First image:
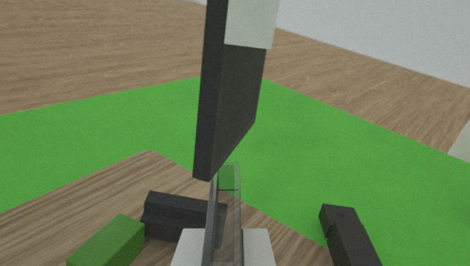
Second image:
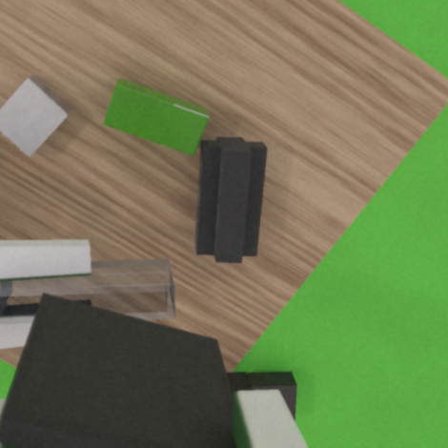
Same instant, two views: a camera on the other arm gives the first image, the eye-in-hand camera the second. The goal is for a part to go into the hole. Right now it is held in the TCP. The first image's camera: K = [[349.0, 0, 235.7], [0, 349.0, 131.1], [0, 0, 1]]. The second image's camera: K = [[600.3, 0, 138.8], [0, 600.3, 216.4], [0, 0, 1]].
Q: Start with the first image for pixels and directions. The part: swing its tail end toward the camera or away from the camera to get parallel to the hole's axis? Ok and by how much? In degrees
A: 0°
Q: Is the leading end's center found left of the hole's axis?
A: no
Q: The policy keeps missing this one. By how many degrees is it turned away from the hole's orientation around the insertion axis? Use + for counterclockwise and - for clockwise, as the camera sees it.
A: -18°
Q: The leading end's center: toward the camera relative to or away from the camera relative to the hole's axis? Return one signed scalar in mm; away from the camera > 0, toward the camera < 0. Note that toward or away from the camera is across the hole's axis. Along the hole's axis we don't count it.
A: +15
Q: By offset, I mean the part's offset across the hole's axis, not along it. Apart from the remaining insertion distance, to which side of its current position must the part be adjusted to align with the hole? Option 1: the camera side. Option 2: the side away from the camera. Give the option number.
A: 1
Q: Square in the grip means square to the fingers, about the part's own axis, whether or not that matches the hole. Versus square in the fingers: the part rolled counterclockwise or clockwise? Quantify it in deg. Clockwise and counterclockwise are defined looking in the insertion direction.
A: 18° clockwise
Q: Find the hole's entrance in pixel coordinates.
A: (224, 204)
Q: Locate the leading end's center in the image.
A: (228, 146)
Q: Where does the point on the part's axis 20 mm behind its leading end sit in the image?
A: (234, 98)
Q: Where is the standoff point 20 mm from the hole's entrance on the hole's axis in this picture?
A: (223, 157)
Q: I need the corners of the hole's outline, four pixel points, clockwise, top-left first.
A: (218, 164), (234, 164), (233, 262), (209, 262)
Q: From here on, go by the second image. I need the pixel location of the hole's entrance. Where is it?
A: (82, 304)
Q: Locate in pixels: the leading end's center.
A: (128, 323)
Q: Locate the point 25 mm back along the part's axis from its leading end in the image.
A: (127, 367)
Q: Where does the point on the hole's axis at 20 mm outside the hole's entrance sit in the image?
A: (76, 325)
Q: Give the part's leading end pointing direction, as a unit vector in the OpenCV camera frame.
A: [-0.01, -0.29, 0.96]
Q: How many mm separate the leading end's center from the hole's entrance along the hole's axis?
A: 16 mm
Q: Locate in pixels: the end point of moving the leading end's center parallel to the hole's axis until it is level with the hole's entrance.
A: (129, 307)
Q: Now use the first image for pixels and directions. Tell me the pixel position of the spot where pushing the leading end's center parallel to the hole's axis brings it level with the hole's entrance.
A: (229, 180)
